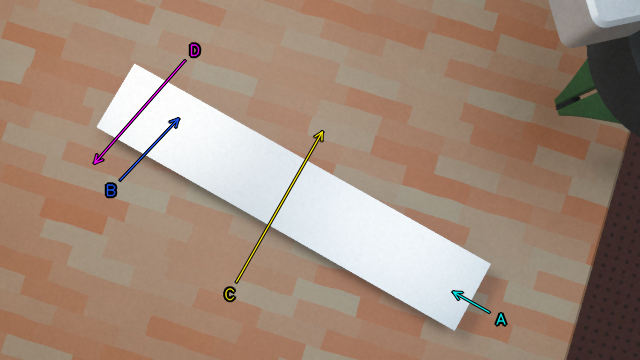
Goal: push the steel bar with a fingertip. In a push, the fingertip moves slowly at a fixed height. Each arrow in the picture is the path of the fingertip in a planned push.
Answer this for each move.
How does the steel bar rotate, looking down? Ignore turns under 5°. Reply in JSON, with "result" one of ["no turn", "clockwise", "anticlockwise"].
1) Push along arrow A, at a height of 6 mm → {"result": "no turn"}
